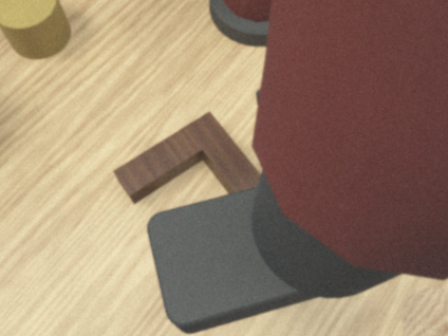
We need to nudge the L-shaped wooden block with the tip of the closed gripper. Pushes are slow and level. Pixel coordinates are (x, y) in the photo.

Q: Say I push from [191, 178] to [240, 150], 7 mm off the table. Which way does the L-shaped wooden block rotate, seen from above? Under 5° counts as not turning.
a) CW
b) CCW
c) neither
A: c

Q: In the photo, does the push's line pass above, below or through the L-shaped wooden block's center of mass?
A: Through it

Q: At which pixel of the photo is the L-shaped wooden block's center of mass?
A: [204, 169]

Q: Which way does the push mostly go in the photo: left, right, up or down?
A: right
